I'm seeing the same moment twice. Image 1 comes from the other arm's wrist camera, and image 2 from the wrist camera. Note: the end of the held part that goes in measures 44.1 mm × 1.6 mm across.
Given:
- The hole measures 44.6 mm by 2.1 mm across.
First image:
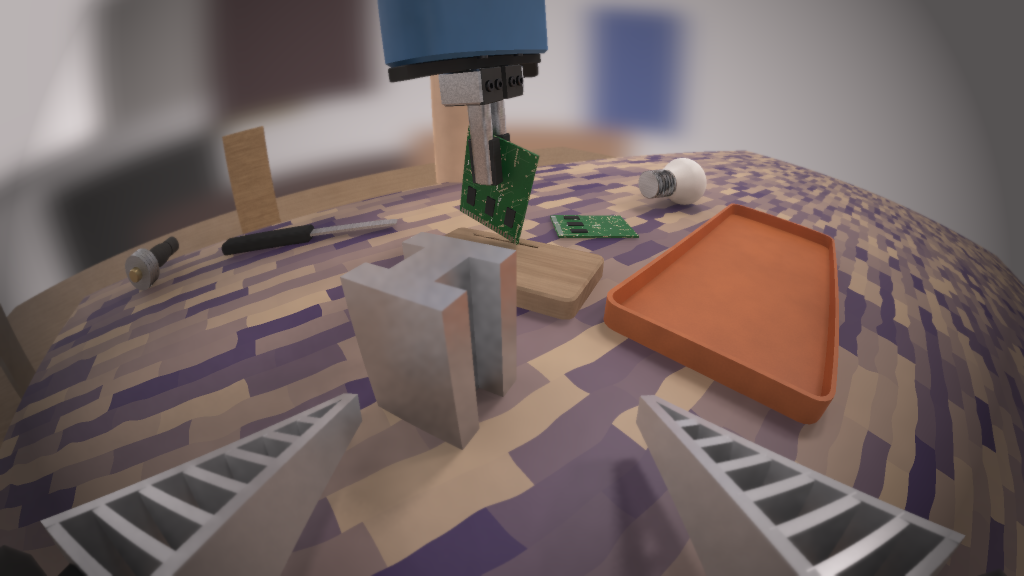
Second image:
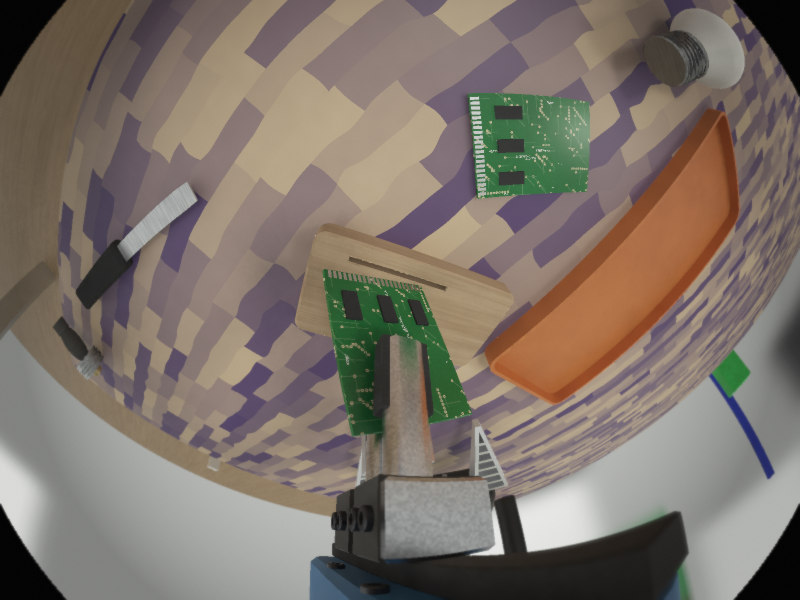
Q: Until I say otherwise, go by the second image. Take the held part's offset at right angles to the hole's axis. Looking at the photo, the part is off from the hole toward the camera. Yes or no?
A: Yes
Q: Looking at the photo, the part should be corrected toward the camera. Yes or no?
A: No
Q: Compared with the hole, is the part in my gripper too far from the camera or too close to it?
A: It's too close to the camera.
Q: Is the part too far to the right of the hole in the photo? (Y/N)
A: N
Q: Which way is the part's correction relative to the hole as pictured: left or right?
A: Right
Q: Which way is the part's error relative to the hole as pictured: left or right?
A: Left
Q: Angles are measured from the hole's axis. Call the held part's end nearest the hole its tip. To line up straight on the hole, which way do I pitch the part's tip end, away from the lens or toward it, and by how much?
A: Away from the lens, 18°
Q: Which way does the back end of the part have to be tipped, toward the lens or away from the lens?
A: Toward the lens
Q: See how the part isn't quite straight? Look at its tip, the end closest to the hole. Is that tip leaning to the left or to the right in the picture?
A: Left
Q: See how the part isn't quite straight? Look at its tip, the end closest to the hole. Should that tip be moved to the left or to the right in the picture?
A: Right
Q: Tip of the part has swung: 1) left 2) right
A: 1
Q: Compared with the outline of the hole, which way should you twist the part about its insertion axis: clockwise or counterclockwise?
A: Twist it counterclockwise.
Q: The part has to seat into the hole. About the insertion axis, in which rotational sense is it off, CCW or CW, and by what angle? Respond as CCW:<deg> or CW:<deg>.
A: CW:5
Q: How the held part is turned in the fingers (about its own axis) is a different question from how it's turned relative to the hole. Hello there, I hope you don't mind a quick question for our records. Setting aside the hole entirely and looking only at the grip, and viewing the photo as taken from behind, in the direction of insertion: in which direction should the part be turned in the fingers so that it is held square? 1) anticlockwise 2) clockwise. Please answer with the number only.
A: 1
